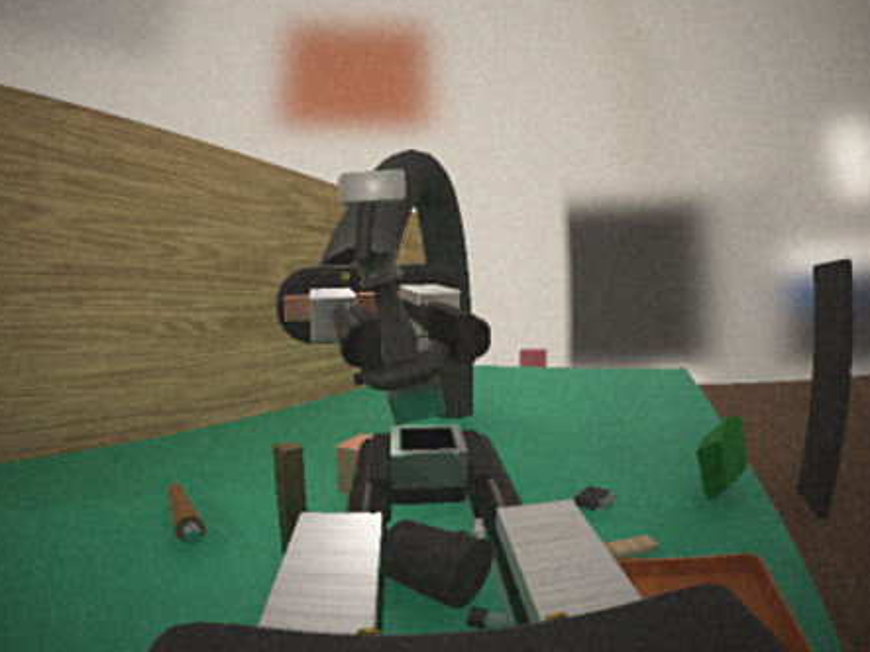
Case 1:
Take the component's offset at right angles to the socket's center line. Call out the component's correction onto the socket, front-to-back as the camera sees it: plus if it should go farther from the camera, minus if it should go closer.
+3.5 mm
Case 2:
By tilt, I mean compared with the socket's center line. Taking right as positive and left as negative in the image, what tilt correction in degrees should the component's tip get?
-14.7°
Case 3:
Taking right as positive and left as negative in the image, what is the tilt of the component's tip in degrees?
14.7°
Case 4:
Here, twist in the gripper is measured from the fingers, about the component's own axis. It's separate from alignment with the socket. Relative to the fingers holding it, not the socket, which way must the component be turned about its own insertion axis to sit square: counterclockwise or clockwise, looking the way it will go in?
Counterclockwise
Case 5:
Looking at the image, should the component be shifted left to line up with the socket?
No
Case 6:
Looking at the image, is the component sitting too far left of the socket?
Yes
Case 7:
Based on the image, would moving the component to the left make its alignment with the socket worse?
Yes
